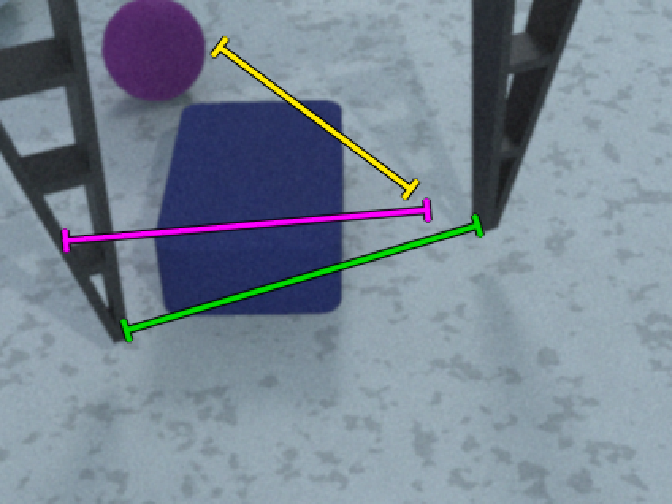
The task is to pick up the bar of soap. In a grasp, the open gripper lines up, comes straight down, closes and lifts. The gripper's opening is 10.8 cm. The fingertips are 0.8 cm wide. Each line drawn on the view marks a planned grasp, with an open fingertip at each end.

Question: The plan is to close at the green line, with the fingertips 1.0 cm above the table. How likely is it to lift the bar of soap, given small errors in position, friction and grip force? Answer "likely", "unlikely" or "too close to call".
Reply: unlikely
